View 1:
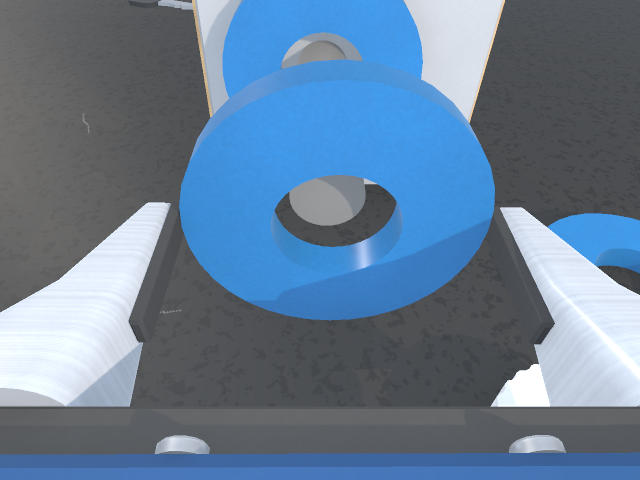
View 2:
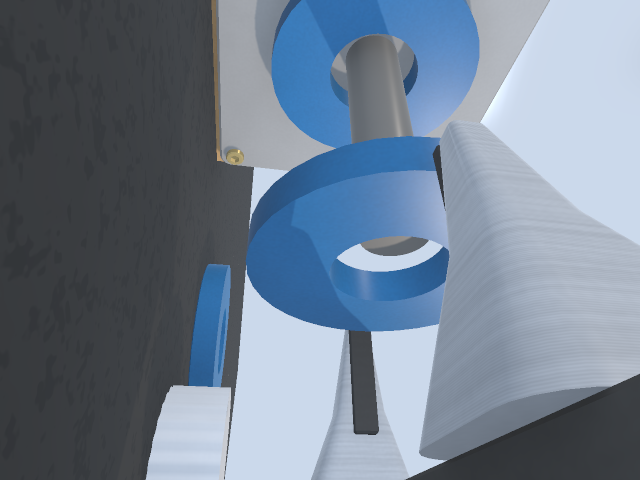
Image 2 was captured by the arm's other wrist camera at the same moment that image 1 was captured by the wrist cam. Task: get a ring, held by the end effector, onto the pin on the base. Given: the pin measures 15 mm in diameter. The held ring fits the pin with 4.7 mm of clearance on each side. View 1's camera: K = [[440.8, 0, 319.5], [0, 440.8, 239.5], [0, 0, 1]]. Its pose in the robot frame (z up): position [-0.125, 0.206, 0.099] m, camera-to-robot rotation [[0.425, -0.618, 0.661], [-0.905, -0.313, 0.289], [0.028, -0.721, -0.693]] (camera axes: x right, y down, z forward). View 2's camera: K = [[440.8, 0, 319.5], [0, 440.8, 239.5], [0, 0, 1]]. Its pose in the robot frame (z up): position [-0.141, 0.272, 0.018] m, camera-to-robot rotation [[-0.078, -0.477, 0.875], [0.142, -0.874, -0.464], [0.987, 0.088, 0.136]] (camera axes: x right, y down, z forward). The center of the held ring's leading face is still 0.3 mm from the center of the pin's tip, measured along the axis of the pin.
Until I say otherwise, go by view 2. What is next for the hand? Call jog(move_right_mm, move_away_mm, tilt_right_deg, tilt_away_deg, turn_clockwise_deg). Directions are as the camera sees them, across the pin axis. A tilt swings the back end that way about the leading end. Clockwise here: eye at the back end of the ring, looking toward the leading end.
jog(1.7, -1.0, 0, 0, 0)
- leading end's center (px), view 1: (335, 203)
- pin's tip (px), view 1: (327, 197)
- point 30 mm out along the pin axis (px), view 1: (332, 324)
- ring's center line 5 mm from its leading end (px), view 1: (336, 219)
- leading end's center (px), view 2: (387, 240)
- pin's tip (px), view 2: (395, 236)
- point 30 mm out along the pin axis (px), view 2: (414, 382)
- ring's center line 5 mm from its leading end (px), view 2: (389, 261)
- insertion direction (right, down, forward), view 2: [-0.01, -0.81, 0.58]
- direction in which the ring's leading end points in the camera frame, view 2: [-0.01, -0.81, 0.58]
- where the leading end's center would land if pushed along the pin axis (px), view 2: (387, 239)
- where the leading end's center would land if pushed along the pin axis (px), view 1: (335, 202)
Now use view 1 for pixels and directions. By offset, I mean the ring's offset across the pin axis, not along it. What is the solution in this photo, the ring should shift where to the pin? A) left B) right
A
